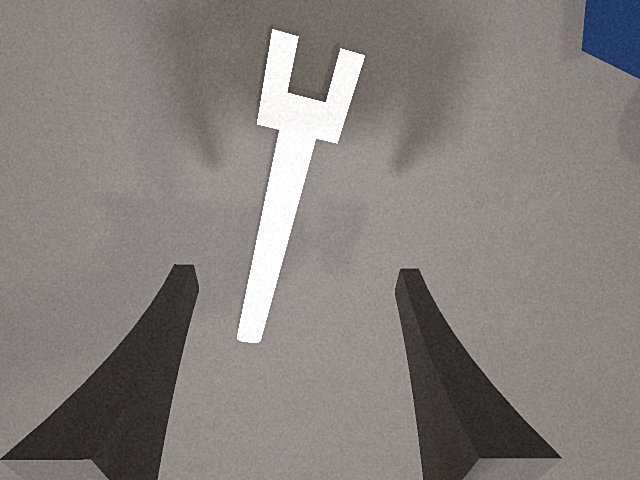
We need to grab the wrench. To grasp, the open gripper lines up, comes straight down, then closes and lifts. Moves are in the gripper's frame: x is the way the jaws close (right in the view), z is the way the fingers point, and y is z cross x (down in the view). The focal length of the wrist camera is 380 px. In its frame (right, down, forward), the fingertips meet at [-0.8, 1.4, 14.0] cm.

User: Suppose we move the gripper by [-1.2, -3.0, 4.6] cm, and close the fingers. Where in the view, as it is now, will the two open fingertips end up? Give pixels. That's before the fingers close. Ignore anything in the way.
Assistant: [180, 141] and [362, 147]

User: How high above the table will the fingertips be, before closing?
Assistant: 0.6 cm

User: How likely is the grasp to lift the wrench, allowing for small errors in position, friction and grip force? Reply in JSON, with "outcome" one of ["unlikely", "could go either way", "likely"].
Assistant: {"outcome": "could go either way"}
